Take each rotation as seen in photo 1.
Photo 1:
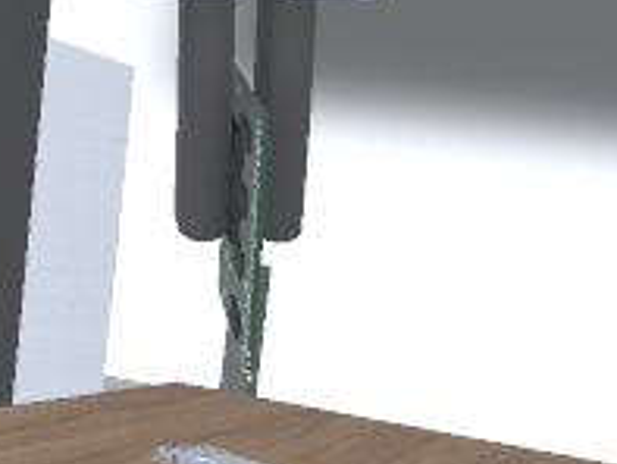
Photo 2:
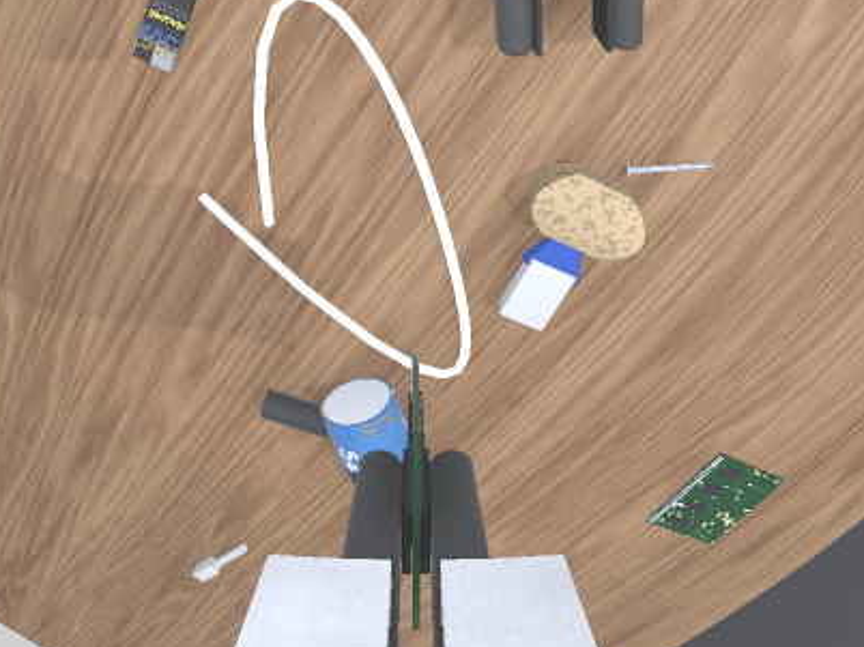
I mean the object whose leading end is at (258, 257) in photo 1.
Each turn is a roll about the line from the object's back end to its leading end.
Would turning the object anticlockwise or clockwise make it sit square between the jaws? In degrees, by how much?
0 deg
